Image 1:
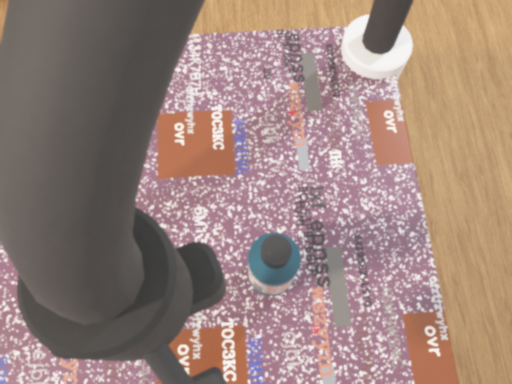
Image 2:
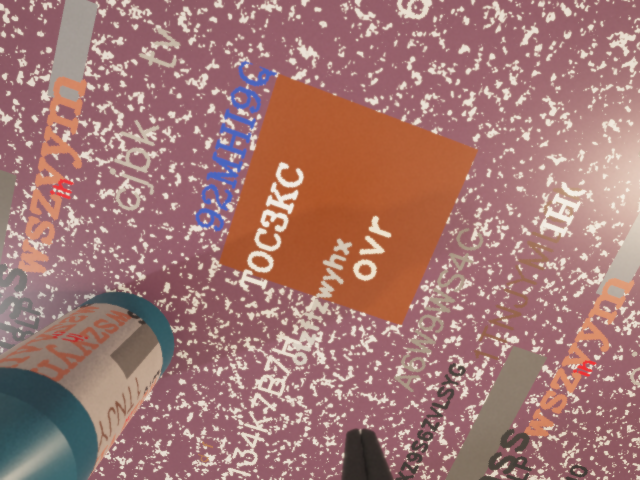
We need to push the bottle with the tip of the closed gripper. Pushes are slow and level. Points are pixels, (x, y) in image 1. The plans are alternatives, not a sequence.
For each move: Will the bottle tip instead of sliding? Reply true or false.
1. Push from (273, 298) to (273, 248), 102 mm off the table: true
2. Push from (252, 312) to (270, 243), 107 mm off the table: true
